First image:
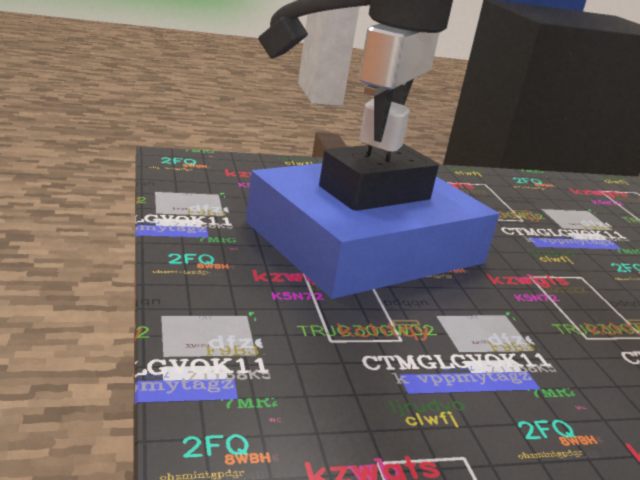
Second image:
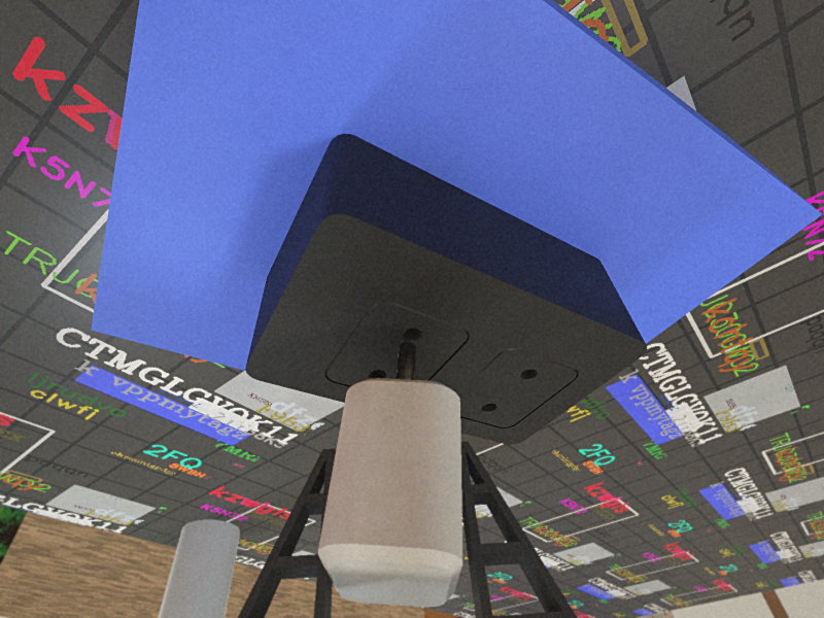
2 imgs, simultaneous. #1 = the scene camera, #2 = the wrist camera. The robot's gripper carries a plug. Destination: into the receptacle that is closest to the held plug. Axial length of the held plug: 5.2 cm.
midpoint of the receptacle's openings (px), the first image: x=373, y=160
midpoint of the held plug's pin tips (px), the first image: x=377, y=158
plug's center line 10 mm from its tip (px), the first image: x=379, y=148
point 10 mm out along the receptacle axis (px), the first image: x=375, y=149
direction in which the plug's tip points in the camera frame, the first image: [-0.12, 0.82, 0.56]
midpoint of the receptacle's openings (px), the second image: x=394, y=356
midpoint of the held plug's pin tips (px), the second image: x=407, y=367
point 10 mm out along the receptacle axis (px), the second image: x=396, y=387
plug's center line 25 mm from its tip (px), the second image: x=401, y=455
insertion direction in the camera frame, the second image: [-0.06, -0.71, 0.70]
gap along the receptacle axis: 1.8 mm
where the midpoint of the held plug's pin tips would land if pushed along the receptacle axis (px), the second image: x=407, y=362
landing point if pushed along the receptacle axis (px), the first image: x=377, y=160
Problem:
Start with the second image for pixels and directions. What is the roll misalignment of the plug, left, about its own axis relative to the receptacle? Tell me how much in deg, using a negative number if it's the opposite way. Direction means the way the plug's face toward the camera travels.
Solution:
30
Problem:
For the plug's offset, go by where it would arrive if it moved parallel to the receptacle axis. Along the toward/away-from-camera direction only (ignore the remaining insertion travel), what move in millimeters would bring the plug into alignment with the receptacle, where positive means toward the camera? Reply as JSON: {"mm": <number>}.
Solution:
{"mm": 2.9}
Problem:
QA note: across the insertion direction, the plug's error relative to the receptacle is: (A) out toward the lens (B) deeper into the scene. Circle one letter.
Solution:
B
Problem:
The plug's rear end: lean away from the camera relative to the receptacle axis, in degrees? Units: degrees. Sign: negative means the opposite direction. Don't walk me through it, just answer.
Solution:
2
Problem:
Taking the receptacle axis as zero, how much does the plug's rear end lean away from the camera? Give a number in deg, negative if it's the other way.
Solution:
2
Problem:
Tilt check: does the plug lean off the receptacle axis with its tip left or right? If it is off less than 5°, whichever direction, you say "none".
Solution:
right
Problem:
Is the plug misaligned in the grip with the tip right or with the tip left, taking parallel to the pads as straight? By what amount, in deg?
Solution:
7° right
